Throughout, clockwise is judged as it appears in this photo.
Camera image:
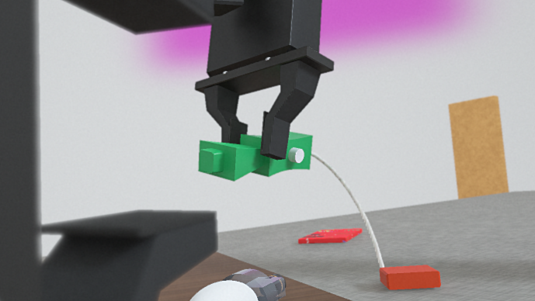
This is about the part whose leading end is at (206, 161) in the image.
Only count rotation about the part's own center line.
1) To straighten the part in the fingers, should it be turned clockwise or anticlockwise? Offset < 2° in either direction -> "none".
anticlockwise
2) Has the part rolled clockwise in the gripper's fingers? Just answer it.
yes
